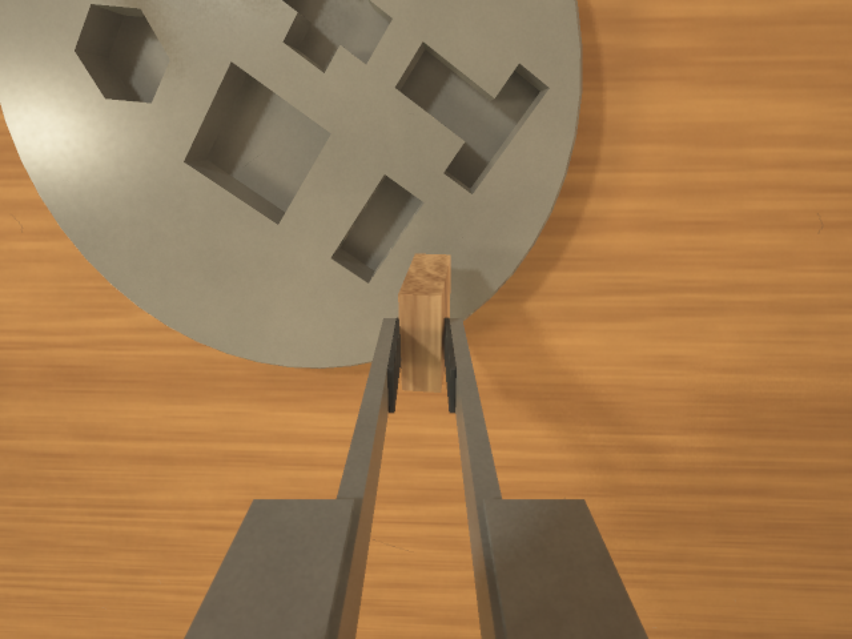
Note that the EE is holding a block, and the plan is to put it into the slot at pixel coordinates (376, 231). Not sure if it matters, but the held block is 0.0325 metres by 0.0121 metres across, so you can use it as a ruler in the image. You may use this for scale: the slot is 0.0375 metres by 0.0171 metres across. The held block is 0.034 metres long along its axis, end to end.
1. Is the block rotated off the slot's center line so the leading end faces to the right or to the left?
right
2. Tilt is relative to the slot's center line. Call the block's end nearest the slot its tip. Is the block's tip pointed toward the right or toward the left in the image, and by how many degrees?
Toward the right, 3°
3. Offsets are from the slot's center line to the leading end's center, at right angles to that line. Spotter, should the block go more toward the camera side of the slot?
Yes
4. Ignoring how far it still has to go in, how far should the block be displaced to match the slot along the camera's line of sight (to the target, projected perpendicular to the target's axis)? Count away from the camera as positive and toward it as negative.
-12.5 mm
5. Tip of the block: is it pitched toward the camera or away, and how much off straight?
Toward, 7°
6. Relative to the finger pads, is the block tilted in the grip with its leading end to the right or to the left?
right
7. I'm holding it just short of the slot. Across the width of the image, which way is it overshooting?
To the right.
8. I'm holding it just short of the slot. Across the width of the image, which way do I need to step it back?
To the left.
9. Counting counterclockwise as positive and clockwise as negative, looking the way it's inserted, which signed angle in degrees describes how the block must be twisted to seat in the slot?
-35°
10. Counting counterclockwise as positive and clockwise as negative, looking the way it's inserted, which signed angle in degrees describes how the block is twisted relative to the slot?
35°
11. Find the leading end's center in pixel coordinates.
[433, 297]
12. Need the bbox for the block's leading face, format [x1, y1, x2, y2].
[415, 253, 450, 338]
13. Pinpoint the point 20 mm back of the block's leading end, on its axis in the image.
[426, 324]
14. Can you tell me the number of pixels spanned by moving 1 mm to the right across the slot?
2.7
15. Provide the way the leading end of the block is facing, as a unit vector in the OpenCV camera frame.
[0.12, -0.46, 0.88]
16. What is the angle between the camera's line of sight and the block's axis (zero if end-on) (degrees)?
26
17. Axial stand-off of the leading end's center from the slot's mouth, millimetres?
Can't tell exactly from nearly end-on: probably 9 to 28 mm. A side view would help.
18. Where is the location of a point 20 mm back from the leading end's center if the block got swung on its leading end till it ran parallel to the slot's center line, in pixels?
[431, 318]
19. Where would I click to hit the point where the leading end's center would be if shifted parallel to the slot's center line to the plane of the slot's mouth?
[434, 284]
